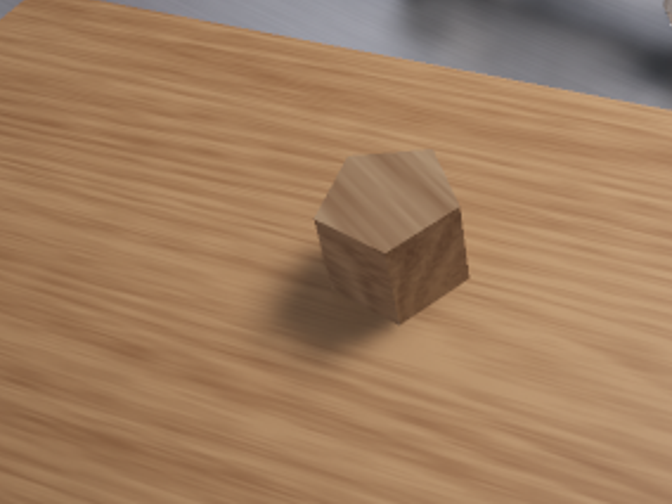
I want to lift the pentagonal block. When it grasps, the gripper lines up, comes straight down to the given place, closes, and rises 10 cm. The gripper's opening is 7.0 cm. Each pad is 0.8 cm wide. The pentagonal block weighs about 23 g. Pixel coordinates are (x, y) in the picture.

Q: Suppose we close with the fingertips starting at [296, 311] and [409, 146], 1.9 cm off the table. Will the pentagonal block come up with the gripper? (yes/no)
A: yes
